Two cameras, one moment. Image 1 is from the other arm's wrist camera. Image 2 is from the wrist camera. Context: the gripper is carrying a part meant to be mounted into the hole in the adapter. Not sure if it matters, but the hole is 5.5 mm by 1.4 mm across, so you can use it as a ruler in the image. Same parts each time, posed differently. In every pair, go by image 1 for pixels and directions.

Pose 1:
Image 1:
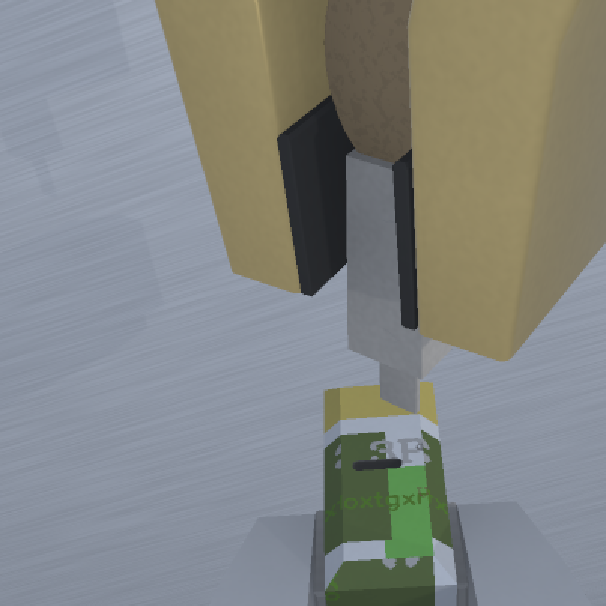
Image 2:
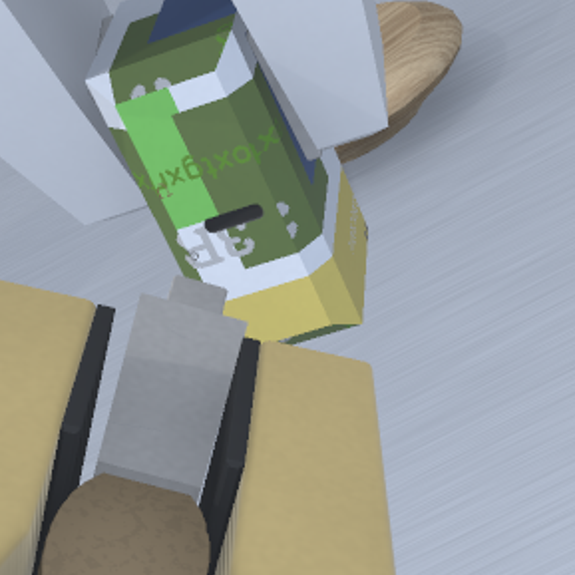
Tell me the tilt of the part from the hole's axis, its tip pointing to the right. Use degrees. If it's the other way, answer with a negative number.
-1.3

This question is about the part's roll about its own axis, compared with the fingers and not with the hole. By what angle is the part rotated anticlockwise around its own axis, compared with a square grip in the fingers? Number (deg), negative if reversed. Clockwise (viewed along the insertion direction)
-1.8

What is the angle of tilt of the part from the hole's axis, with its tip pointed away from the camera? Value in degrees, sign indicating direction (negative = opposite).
0.0

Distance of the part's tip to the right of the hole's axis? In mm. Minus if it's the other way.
2.8

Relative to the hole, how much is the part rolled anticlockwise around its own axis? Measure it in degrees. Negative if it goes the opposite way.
-37.1
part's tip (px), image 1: (399, 404)
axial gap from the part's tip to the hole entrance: 7.8 mm

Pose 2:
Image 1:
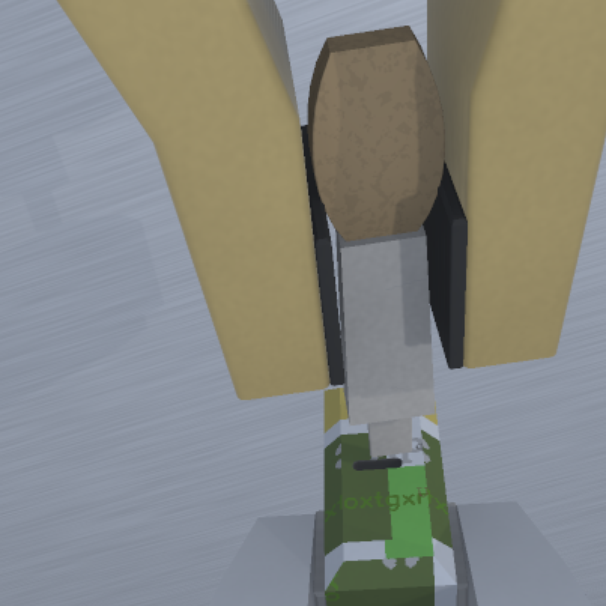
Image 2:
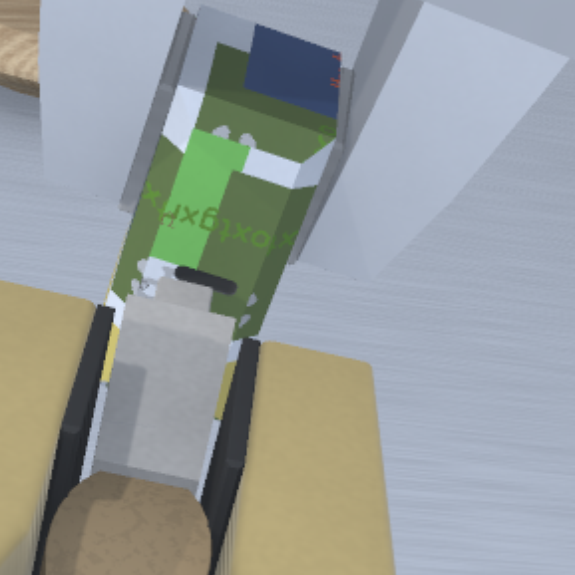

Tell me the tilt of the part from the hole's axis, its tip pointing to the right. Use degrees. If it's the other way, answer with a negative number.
0.0

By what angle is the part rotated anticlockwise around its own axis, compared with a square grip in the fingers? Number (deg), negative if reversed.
0.0

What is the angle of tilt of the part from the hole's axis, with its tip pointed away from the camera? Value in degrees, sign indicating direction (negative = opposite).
0.0

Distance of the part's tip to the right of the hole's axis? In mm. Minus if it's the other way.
1.6

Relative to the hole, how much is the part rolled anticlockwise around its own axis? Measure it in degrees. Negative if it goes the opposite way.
5.5
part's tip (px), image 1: (391, 452)
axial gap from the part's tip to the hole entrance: 1.8 mm

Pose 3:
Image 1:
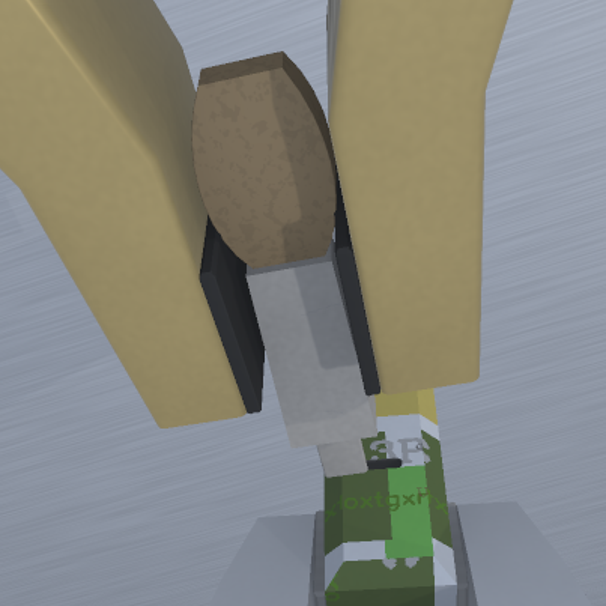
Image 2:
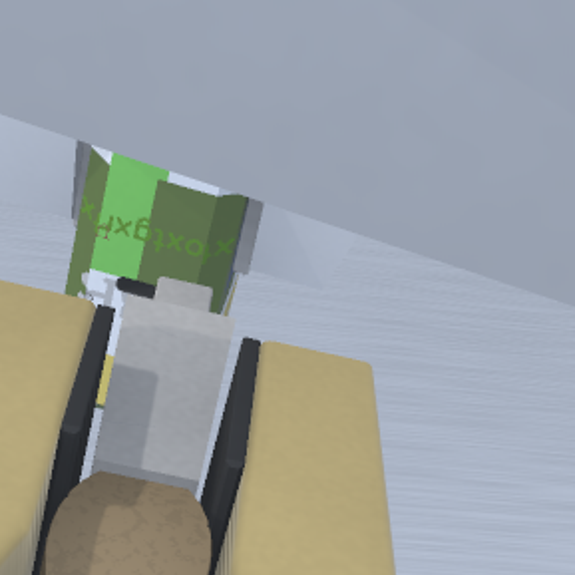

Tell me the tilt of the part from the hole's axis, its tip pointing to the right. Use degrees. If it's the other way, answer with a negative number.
5.9

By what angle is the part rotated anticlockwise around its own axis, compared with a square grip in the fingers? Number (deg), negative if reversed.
0.0

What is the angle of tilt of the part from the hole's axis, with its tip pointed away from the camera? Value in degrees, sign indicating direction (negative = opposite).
0.1

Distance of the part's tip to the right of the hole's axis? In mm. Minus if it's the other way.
-3.6

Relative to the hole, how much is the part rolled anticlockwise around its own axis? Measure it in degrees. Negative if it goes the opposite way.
0.0
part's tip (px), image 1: (346, 472)
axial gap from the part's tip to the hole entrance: 2.3 mm

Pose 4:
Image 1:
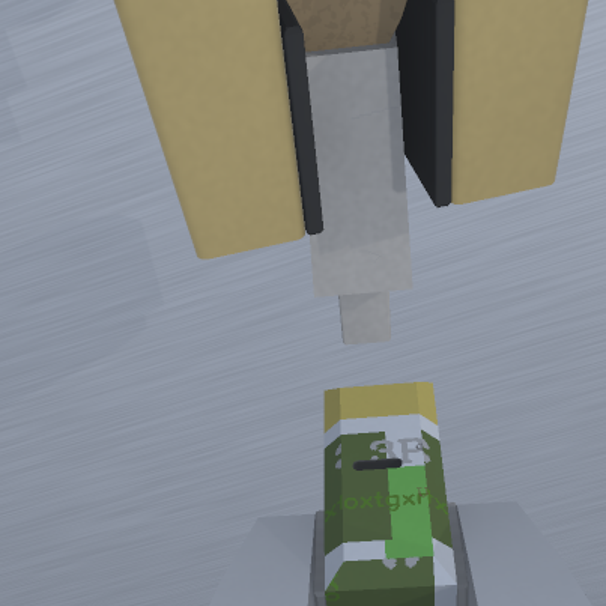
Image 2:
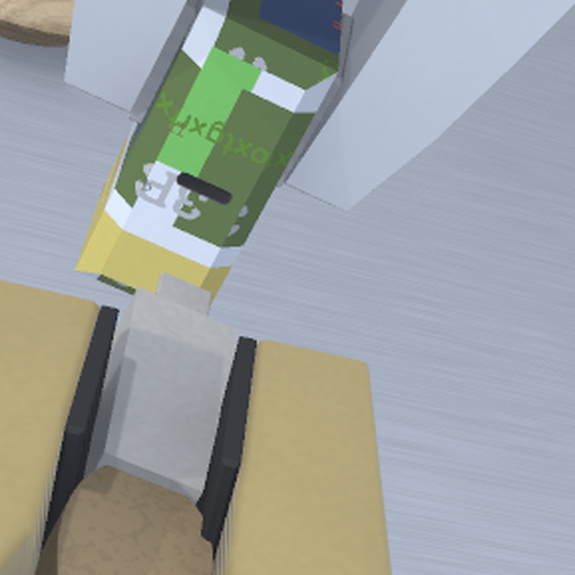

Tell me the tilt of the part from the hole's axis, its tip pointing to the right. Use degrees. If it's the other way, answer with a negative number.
0.0

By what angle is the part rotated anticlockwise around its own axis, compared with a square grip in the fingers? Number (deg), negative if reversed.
-12.6

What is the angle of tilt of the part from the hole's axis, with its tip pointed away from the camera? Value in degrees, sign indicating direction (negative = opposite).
-0.2

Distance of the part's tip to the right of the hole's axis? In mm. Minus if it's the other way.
-0.2

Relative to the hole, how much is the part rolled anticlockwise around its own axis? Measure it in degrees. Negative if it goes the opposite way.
0.0
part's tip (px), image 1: (366, 341)
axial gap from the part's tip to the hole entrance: 18.0 mm

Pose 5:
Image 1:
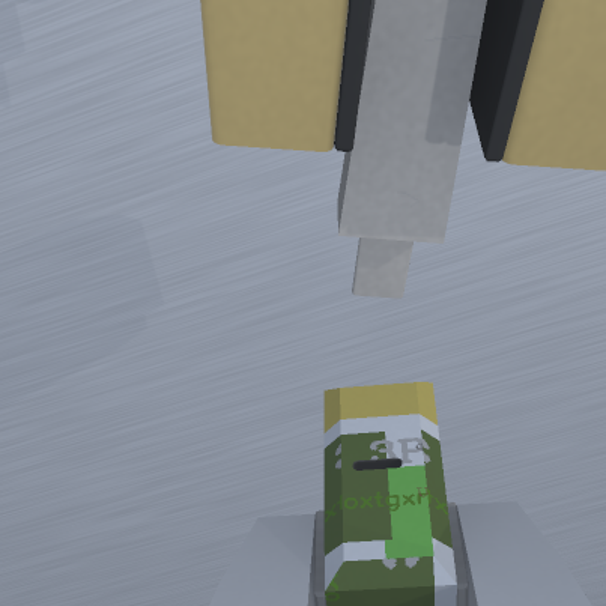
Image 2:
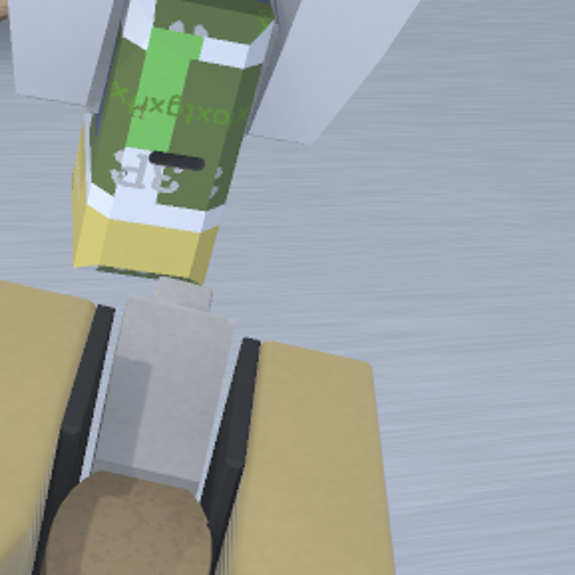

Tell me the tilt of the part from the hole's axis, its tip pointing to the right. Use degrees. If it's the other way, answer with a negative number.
-10.6

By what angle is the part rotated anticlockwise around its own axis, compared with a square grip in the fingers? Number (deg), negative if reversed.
-1.4

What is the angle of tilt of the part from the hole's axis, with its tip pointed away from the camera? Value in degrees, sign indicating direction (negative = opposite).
0.6

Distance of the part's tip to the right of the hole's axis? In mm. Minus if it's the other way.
1.1

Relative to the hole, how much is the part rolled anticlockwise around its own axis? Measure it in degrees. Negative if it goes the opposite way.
-0.2
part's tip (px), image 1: (377, 294)
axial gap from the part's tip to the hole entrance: 24.4 mm
